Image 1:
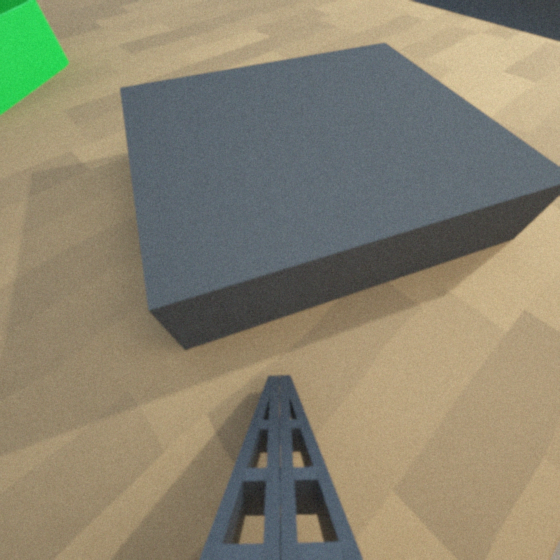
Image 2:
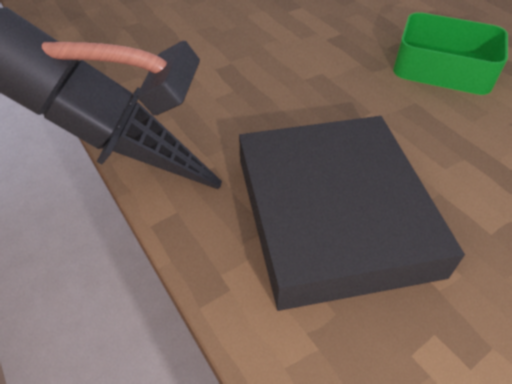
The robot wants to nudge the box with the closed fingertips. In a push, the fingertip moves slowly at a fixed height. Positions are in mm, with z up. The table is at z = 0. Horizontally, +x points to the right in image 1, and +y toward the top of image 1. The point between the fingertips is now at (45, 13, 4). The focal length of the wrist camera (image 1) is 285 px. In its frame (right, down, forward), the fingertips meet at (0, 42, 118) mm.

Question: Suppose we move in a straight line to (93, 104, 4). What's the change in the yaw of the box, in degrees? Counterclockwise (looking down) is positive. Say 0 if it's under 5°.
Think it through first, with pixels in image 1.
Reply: The push goes from (279, 380) to (362, 220).
In image 1, it goes mostly up.
The center of mass is at (308, 160). Projected to the push's height, it's at (306, 183).
The push's line passes right of the center of mass.
Pushing up, right of the center of mass, turns it counterclockwise.
Answer: 15
